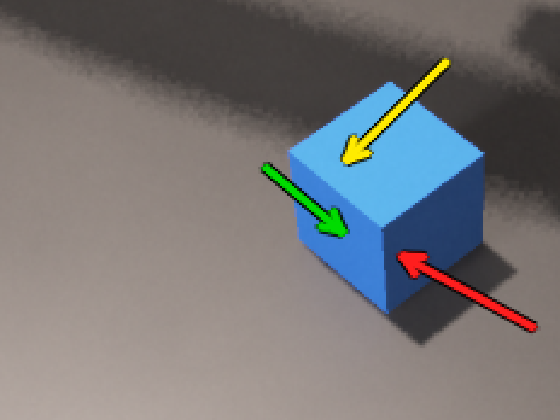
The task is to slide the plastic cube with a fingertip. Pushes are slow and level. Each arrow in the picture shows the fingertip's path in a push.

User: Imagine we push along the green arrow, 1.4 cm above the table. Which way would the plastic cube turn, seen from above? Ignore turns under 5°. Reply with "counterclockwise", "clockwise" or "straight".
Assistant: counterclockwise

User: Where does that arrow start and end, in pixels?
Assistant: From [265, 167] to [342, 231]
